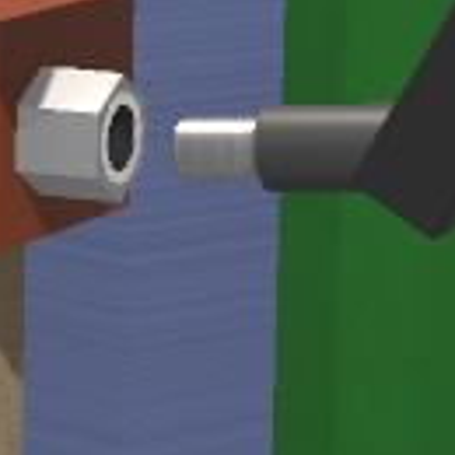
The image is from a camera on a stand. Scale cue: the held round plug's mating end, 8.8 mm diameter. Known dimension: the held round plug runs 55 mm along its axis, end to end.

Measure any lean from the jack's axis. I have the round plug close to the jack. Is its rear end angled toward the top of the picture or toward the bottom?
Top

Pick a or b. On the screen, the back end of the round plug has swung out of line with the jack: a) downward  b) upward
b
